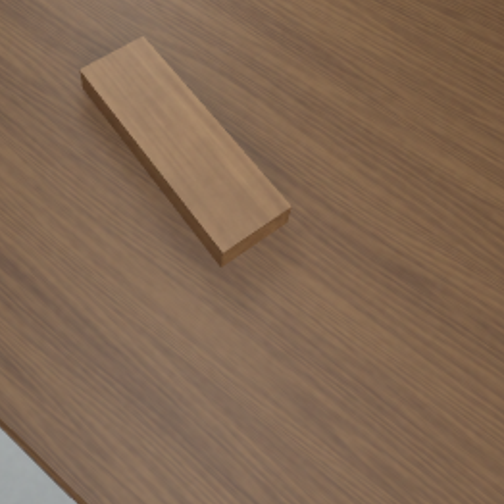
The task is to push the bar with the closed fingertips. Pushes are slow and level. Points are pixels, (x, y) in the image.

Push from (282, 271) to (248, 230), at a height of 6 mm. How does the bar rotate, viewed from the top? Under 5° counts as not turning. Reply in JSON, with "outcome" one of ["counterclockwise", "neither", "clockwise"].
{"outcome": "neither"}

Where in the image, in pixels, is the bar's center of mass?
(179, 142)

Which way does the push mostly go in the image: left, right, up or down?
up
